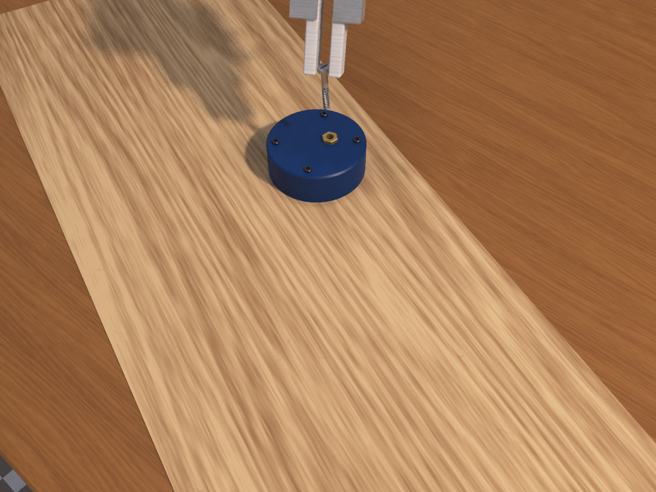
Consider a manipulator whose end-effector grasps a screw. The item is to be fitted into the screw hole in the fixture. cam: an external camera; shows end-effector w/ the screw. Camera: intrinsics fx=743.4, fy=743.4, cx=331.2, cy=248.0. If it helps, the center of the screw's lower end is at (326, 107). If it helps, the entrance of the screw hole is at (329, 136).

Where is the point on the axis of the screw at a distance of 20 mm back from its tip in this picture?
(325, 86)

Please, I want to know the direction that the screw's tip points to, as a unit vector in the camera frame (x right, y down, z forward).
[0.05, 0.63, 0.78]

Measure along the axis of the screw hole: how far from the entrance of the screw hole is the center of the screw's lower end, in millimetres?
38.7 mm

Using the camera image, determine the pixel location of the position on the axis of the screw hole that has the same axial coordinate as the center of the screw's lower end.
(329, 98)

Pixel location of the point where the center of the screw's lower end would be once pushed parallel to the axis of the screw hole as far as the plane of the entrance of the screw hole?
(326, 145)

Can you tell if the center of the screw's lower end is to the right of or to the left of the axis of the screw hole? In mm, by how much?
2.4 mm left

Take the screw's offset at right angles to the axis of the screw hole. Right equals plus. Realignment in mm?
2.4 mm

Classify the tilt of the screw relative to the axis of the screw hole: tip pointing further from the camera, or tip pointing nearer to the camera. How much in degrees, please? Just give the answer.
0°

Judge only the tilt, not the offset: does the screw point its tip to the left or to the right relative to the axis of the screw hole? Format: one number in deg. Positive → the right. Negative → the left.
2

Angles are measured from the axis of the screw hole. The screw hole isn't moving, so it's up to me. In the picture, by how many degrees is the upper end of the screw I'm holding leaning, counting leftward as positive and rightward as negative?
2°

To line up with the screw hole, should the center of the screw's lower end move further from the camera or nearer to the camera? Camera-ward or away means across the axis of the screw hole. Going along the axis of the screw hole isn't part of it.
further
